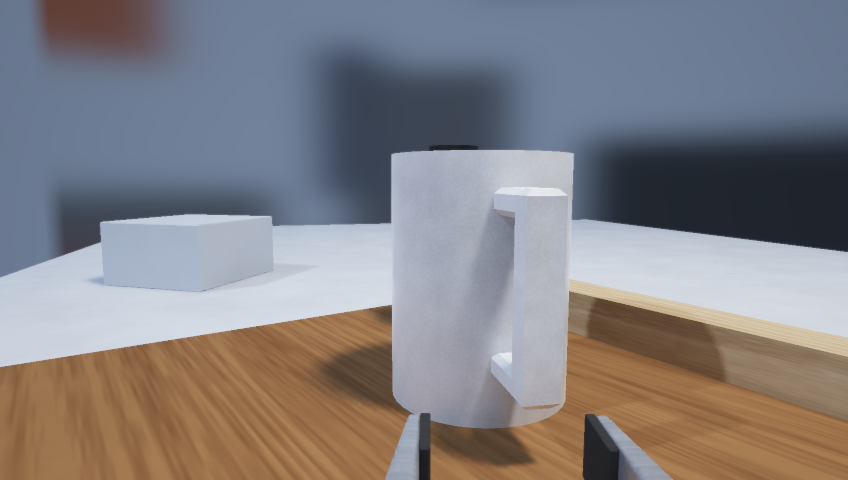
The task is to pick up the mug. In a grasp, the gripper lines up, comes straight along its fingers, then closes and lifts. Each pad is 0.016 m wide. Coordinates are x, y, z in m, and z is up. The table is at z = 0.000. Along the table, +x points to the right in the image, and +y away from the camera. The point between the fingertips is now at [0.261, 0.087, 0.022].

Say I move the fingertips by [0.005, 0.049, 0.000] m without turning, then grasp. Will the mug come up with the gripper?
Yes

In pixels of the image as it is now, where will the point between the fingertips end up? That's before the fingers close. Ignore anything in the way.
[498, 370]

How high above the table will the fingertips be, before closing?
0.022 m

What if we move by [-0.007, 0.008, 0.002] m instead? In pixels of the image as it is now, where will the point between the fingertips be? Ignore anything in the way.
[473, 421]

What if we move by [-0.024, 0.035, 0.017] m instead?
[408, 331]

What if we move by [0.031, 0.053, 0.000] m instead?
[573, 365]

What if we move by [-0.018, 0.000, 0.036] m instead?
[432, 293]

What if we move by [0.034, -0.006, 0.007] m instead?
[663, 427]

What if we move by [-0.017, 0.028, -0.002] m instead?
[434, 403]

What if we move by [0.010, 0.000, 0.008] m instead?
[550, 411]

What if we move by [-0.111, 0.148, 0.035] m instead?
[244, 233]
